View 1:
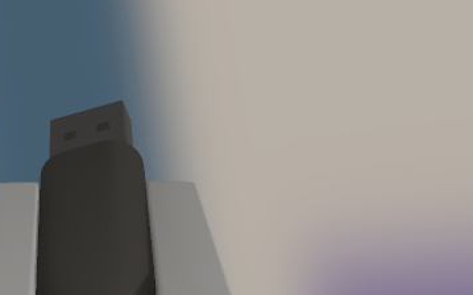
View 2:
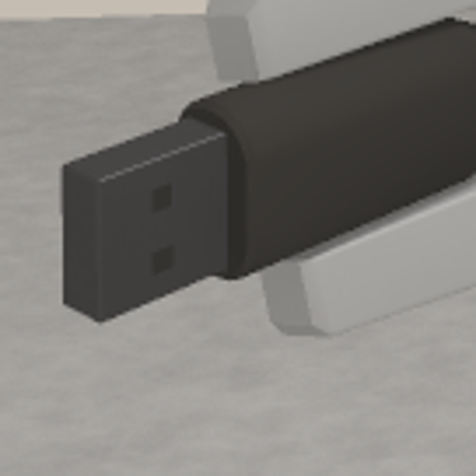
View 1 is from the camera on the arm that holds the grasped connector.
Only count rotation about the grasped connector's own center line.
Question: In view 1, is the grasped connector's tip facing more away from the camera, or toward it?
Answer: away
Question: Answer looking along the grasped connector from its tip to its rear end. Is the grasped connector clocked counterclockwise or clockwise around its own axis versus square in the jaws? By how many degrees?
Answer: 18° clockwise
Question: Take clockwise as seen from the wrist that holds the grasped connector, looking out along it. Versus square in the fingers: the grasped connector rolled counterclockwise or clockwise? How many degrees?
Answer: 18° counterclockwise
